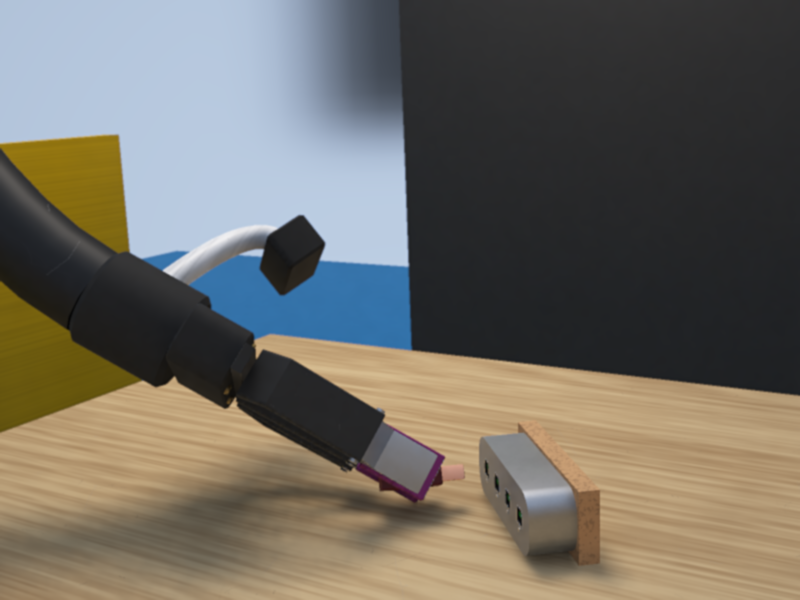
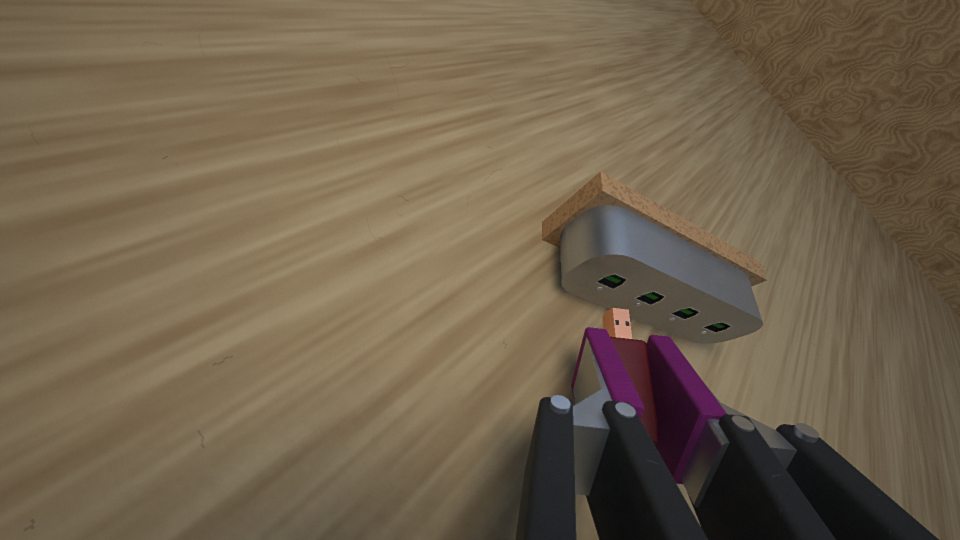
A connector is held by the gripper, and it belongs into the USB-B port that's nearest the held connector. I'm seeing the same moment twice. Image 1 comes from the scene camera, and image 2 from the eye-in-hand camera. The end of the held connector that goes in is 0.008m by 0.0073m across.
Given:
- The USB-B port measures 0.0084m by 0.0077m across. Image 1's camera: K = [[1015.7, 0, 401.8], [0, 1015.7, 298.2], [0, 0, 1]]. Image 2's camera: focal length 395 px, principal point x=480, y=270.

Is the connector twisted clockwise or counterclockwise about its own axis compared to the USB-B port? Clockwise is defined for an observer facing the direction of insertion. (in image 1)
counterclockwise

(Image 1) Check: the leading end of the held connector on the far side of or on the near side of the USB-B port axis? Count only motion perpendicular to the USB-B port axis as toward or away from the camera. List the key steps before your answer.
Image 1: tip at x=462, y=471, USB-B port at x=486, y=468
Image 2: tip at x=616, y=312, USB-B port at x=612, y=281
Let g be the gap along the axis, d the offset away from image 1's camera, and s the offset downward in image 1
s ≈ 0.6 mm
In image 1 it looks 12.3 mm out along the axis: 0.98 g + 0.22 d = 12.3
In image 2 it looks 0.3 mm across the axis (right is positive): -0.9 d - 0.44 s = 0.3
Solving: g = 12.7 mm, d = -0.6 mm
Answer: near side

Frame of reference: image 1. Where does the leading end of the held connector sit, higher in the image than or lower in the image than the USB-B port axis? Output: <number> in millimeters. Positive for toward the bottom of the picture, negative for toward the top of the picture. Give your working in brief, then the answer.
Tip at x=462, y=471, USB-B port at x=486, y=468
Gap along the axis ≈ 12.7 mm
Pushed straight in, it lands at x=487, y=469
Its miss has a component of 1.2 px toward the bottom of the picture
Scale that way ≈ 1.98 px/mm
Offset = 1.2 / 1.98 = 0.6 mm
Answer: +0.6
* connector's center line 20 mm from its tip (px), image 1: x=424, y=475
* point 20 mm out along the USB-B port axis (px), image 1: x=448, y=471
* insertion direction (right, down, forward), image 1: [0.99, -0.07, 0.15]
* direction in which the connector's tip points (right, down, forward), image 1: [0.99, -0.07, 0.15]
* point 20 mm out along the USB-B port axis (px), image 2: x=617, y=330
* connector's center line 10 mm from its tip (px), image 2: x=619, y=339
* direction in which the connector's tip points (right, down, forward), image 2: [0.09, -0.84, 0.54]
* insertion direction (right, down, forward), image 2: [0.09, -0.84, 0.54]
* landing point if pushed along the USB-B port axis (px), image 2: x=613, y=282

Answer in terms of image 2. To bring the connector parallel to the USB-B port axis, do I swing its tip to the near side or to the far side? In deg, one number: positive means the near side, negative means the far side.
0
